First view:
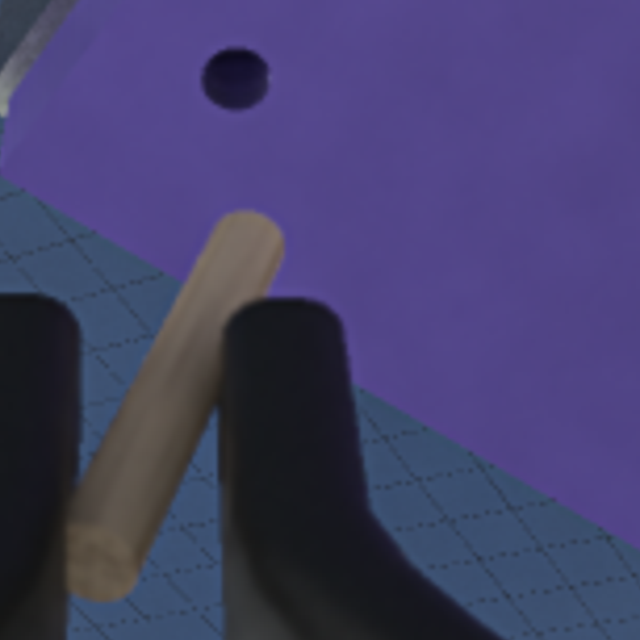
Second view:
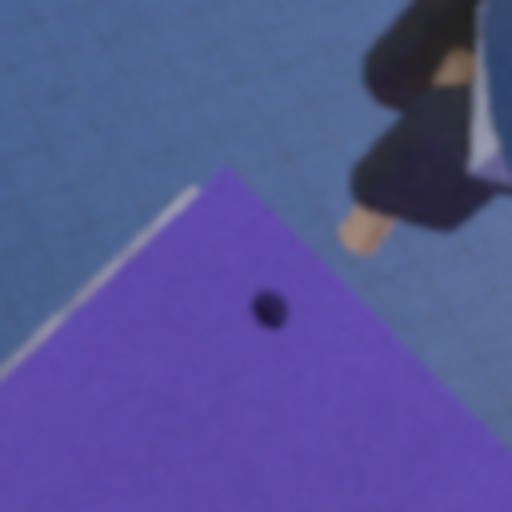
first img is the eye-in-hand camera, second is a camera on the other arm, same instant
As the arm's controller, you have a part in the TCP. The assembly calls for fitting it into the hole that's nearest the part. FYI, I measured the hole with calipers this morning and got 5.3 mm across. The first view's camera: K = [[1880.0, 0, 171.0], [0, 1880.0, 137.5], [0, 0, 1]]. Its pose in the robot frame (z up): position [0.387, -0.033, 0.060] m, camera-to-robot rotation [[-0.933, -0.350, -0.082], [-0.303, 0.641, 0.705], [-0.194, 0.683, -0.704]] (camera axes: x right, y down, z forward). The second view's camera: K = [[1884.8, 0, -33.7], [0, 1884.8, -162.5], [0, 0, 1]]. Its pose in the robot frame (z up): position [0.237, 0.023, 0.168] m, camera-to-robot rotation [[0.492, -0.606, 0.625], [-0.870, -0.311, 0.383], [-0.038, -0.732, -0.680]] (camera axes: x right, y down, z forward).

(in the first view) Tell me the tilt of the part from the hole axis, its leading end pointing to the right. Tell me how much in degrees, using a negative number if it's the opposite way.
16
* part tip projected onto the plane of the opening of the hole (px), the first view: (235, 63)
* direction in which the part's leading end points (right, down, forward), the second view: [-0.25, 0.73, 0.63]
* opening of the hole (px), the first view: (236, 79)
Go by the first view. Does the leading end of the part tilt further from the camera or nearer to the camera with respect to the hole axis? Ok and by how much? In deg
1° further
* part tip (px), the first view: (248, 243)
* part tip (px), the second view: (359, 238)
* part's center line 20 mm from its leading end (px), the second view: (428, 130)
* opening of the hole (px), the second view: (270, 309)
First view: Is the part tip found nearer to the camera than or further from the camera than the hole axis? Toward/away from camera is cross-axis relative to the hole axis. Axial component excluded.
nearer
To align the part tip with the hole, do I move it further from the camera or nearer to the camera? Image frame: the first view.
further
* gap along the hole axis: 26.8 mm
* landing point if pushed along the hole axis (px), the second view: (280, 312)
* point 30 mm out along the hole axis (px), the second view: (358, 225)
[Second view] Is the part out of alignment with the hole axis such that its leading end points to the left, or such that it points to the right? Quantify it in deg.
3° left
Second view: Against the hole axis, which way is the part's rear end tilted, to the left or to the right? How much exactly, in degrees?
3° right
